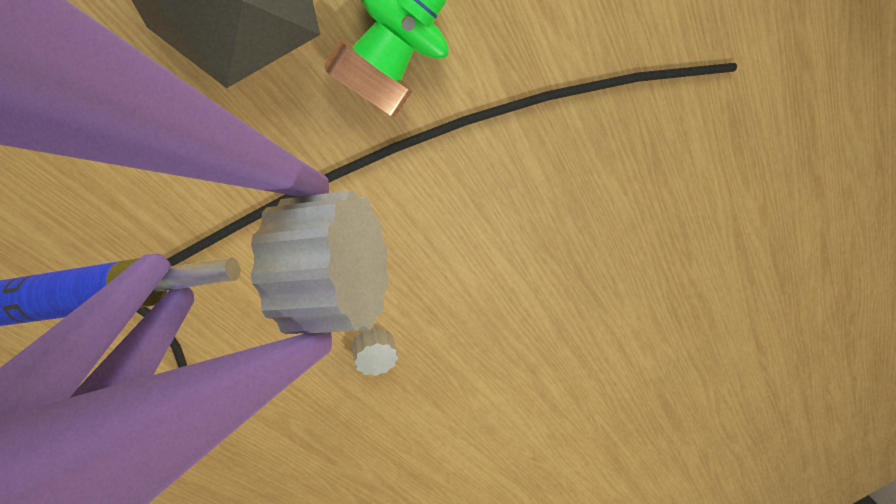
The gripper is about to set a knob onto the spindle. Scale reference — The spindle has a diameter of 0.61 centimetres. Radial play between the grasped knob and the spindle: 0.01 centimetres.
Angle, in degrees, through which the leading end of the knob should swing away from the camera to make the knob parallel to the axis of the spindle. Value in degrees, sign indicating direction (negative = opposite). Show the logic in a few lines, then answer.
If it were straight, the knob would be seen about 60° from end-on
It's seen about 58° from end-on
Its back end leans 60 - 58 = 2° closer to the camera, so its leading end points farther from the camera
Answer: -2
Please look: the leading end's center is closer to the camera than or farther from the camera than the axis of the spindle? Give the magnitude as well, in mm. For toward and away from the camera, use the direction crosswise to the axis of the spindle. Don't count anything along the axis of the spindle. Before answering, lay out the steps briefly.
Leading end at (293, 266), spindle at (232, 269)
Gap along the axis ≈ 17.3 mm
Pushed straight on, it lands at (233, 275)
Its miss has a component of 0.5 px closer to the camera
Scale that way ≈ 2.46 px/mm
Offset = 0.5 / 2.46 = 0.2 mm
Answer: Closer, 0.2 mm
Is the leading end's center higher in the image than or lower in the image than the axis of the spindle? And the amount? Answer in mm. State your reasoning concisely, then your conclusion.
Leading end at (293, 266), spindle at (232, 269)
Gap along the axis ≈ 17.3 mm
Pushed straight on, it lands at (233, 275)
Its miss has a component of 6.1 px down in the image
Scale that way ≈ 3.85 px/mm
Offset = 6.1 / 3.85 = 1.6 mm
Answer: Lower, 1.6 mm
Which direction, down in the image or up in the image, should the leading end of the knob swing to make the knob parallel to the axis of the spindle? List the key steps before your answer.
Leading end at (293, 266)
10 mm back along its center line: (329, 263)
If it were straight, that would be at (329, 261)
The difference has a component of 2.0 px down in the image
At about 4.05 px/mm, that's 2.0 / 4.05 = 0.5 mm
Its back end leans asin(0.5 / 10) = 3° that way, so its leading end points up in the image
Answer: Down
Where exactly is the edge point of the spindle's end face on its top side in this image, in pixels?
(231, 257)
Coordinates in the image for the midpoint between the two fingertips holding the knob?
(322, 264)
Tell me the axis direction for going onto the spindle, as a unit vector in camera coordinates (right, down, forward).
[-0.97, 0.14, 0.22]
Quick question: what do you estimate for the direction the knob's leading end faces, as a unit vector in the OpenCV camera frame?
[-0.96, 0.08, 0.26]
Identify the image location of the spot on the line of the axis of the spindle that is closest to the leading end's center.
(292, 260)
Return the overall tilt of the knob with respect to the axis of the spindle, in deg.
4°
